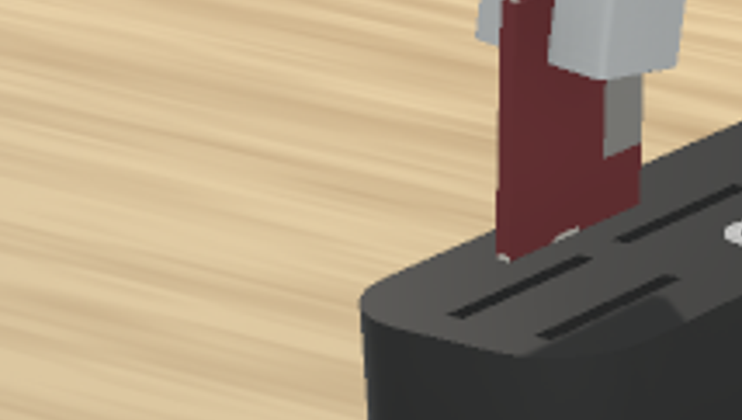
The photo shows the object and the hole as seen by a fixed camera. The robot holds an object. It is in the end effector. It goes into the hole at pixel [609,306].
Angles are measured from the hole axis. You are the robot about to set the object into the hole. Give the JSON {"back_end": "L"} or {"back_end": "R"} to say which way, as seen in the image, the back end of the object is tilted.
{"back_end": "R"}
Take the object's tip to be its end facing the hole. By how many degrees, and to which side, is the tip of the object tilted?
5° to the left
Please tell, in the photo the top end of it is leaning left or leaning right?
right
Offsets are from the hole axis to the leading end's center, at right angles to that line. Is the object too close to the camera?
No.
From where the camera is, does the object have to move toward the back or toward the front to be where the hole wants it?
front
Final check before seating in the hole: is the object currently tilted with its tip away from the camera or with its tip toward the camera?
It is tilted with its tip 4° away from the camera.
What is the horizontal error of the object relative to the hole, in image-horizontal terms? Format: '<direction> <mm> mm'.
left 4.2 mm
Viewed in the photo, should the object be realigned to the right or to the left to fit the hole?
Right
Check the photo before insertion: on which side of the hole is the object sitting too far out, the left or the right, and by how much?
The left, 4.2 mm
